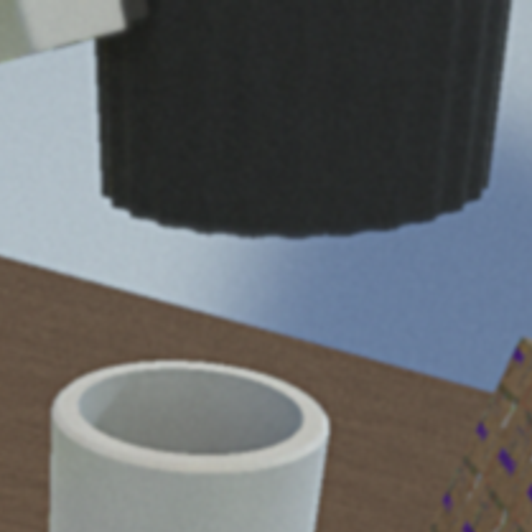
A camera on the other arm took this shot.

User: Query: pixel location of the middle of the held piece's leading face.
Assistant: (290, 179)
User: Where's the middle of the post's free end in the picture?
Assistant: (190, 408)
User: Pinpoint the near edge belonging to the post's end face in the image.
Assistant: (181, 463)
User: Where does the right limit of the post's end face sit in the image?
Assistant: (323, 419)
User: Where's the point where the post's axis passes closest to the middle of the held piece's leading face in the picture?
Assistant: (210, 174)
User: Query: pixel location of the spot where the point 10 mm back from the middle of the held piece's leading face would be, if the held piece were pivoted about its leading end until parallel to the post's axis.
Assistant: (306, 39)
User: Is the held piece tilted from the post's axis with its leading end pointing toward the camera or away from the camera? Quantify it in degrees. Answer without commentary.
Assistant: away, 3°
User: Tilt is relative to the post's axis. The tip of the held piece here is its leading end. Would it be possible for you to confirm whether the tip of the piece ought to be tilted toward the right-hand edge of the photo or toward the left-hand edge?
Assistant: It ought to be tilted toward the left-hand edge.
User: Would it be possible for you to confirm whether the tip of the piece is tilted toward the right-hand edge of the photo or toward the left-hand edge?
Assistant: It is tilted toward the right-hand edge.
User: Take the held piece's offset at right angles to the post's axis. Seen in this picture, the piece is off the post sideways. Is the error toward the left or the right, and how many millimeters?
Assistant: Toward the right, 6.3 mm
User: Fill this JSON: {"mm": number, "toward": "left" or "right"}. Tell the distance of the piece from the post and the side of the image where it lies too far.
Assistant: {"mm": 6.3, "toward": "right"}
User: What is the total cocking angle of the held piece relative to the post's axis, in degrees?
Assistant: 6°
